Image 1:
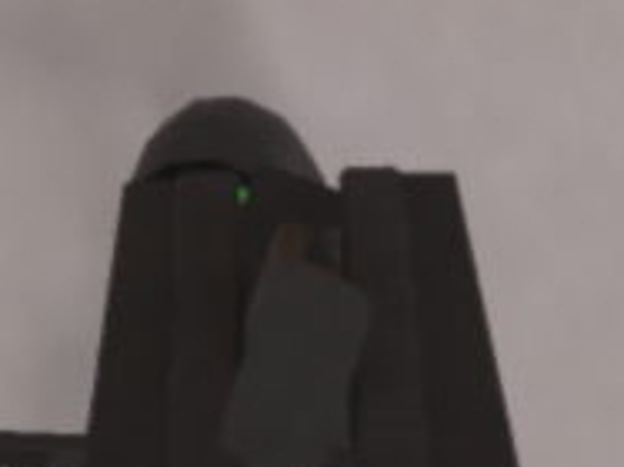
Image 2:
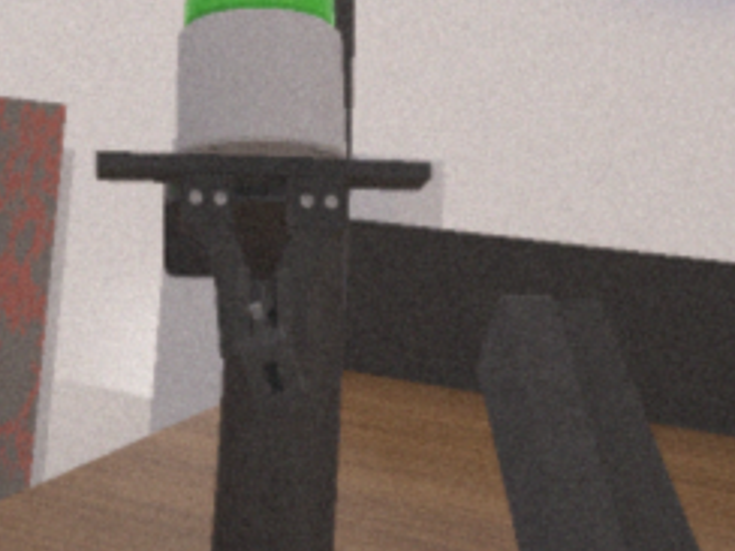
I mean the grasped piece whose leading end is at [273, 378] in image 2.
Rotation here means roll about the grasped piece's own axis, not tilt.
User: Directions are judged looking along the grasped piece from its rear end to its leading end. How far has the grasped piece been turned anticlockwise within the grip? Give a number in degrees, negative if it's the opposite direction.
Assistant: -22
